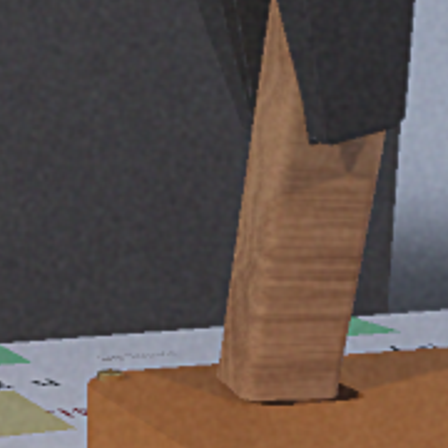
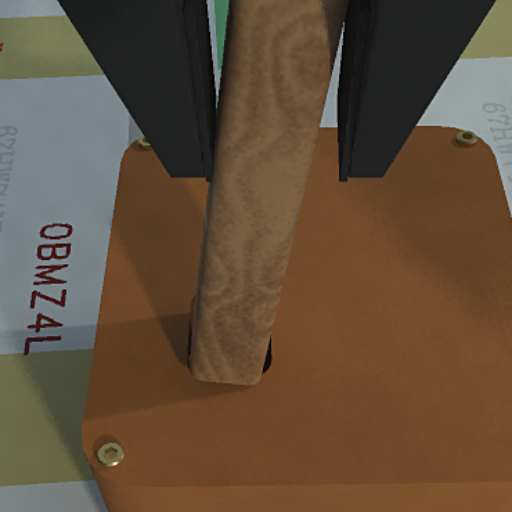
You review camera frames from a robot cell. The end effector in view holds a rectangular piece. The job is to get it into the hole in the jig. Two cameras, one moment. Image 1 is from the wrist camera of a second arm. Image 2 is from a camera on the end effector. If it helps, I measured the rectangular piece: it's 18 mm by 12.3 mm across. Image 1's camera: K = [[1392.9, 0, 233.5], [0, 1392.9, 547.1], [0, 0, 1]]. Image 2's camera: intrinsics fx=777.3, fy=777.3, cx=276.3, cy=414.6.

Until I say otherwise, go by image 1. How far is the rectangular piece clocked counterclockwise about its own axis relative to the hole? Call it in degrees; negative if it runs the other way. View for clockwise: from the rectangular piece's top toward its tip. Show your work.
Across its tip, its midline runs from (227, 386) to (324, 383)
Matched to the hole, that would run from (227, 386) to (323, 383)
So it's rolled about 1° clockwise
=> -1

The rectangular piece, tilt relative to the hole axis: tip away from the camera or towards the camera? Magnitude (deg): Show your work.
If it were straight, the rectangular piece would be seen about 77° from end-on
It's seen about 70° from end-on
Its top leans 77 - 70 = 7° towards the camera, so its tip points away from the camera
=> away, 7°

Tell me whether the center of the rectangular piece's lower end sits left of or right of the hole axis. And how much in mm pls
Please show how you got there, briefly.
Tip at (276, 385), hole at (297, 392)
Gap along the axis ≈ 1.4 mm
Pushed straight in, it lands at (276, 393)
Its miss has a component of 21.3 px left
Scale that way ≈ 6.05 px/mm
Offset = 21.3 / 6.05 = 3.5 mm
=> left, 3.5 mm

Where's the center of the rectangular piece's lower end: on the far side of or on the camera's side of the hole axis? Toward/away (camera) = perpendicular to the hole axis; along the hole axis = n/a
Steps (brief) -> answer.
Image 1: tip at (276, 385), hole at (297, 392)
Image 2: tip at (226, 343), hole at (229, 331)
Let g be the gap along the axis, d the offset away from image 1's camera, and s the offset to the right in image 1
s ≈ -3.5 mm
In image 1 it looks 1.1 mm out along the axis: 0.97 g + 0.23 d = 1.1
In image 2 it looks -0.7 mm across the axis (right is positive): -0.84 d + 0.55 s = -0.7
Solving: g = 1.5 mm, d = -1.5 mm
=> camera's side
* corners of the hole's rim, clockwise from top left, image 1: (222, 387), (329, 378), (373, 397), (263, 407)
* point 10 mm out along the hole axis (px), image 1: (300, 332)
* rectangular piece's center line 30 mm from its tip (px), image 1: (306, 204)
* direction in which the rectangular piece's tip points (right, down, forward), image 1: [-0.14, 0.88, 0.45]
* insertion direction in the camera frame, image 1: [-0.03, 0.94, 0.34]
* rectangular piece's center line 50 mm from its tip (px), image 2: (271, 77)
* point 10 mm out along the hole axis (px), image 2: (226, 293)
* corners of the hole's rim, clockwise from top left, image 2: (191, 289), (270, 288), (271, 376), (185, 378)
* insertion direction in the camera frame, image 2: [0.00, 0.56, 0.83]
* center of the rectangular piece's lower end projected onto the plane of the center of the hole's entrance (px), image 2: (227, 348)
